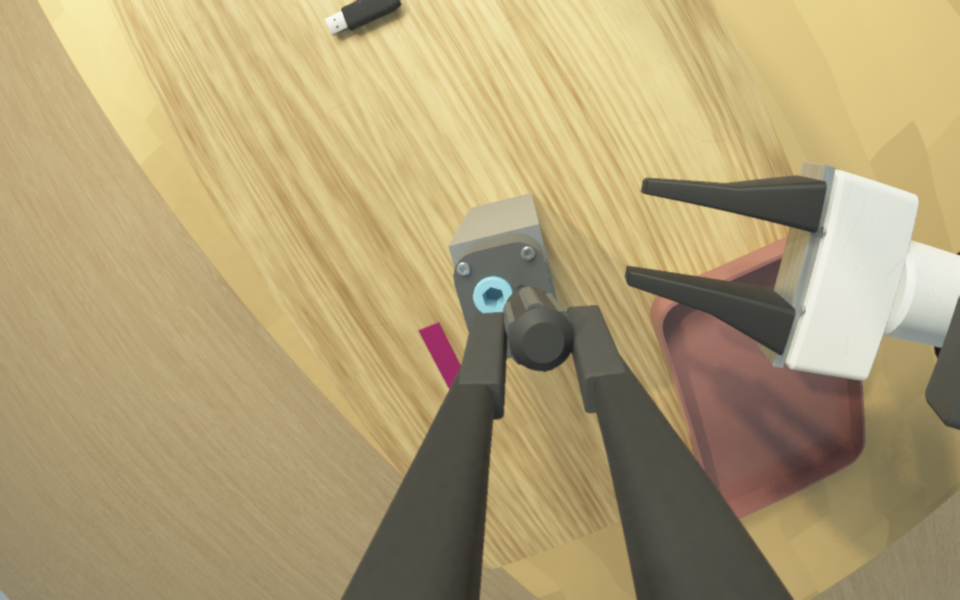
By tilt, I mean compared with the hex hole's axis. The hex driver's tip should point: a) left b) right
b
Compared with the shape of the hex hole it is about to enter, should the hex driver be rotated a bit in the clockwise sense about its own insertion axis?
No
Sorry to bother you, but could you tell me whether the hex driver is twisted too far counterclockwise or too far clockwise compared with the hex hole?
Clockwise
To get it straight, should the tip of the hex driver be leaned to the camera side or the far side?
Lean it 9.7° to the camera side.
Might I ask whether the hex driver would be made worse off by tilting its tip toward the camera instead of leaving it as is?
No
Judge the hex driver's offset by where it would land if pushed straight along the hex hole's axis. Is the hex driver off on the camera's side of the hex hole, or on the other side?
the camera's side
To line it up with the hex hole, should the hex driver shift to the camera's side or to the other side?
the other side
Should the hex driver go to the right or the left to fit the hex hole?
It should go to the left.
